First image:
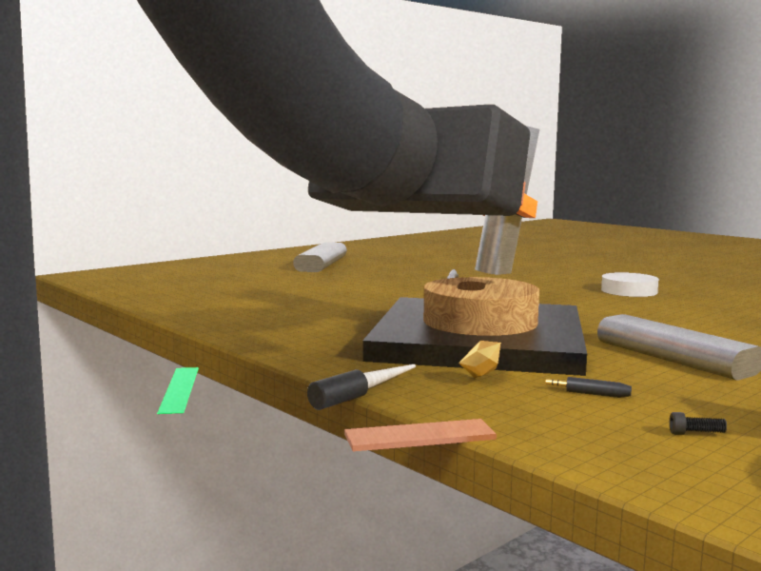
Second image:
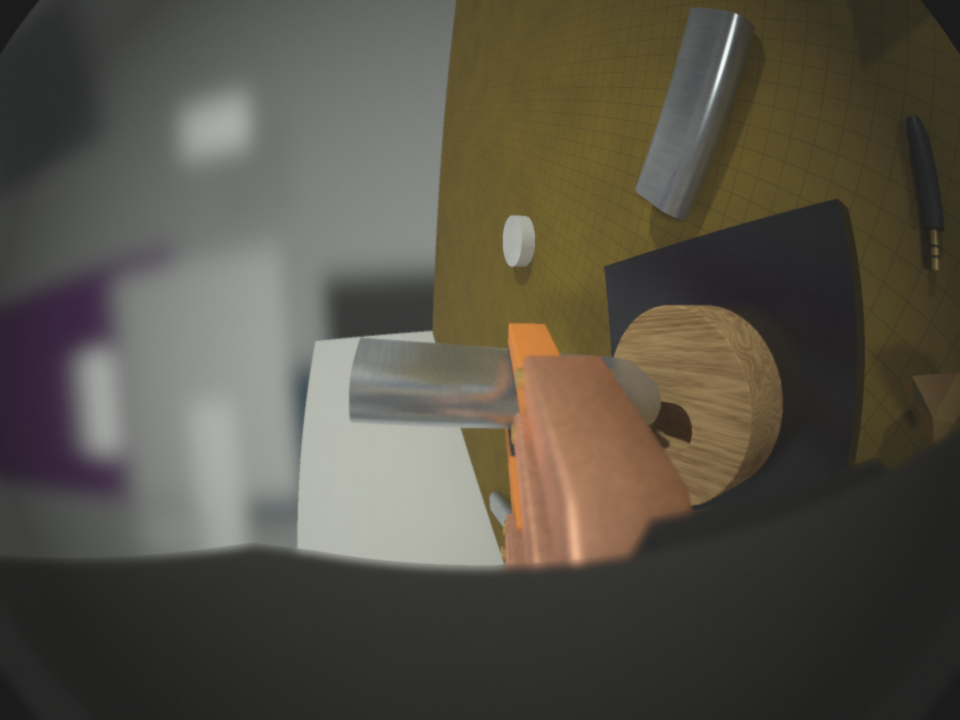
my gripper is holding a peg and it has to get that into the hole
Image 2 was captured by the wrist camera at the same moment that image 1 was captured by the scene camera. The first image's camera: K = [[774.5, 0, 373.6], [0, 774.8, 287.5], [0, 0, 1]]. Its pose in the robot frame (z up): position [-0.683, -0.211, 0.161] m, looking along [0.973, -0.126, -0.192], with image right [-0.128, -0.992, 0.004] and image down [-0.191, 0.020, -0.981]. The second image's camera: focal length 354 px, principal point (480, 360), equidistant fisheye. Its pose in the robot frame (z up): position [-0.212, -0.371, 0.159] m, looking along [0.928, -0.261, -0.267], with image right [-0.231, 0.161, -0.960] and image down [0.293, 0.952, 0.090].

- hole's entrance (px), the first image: (471, 285)
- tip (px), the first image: (493, 270)
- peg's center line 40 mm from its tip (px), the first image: (502, 221)
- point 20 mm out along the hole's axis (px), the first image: (472, 261)
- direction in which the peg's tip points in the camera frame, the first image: [-0.16, 0.97, 0.19]
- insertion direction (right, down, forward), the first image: [0.00, 0.98, 0.19]
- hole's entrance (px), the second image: (660, 424)
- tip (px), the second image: (634, 391)
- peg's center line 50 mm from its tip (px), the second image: (531, 387)
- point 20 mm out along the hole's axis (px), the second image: (627, 433)
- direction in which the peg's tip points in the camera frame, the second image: [0.97, 0.07, 0.24]
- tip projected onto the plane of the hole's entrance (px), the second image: (652, 387)
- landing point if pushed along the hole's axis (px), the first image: (492, 285)
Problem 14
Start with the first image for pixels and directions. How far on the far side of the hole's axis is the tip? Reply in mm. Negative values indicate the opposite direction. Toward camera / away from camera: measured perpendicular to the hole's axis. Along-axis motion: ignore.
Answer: 4.2
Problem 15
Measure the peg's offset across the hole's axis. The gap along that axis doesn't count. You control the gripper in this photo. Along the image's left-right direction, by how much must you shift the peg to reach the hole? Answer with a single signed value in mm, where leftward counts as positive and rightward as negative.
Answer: +17.0 mm
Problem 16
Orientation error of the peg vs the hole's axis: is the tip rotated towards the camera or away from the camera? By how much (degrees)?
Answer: towards, 1°
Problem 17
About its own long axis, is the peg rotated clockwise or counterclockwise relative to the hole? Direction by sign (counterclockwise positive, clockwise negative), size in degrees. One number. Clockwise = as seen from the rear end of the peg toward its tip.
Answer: -25
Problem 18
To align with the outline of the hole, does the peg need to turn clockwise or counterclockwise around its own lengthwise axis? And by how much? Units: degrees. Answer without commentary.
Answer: counterclockwise, 25°
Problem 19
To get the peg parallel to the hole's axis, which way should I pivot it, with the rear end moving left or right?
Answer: left
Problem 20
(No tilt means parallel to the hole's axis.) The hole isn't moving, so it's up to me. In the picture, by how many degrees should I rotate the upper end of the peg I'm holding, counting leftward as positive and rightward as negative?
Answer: 9°
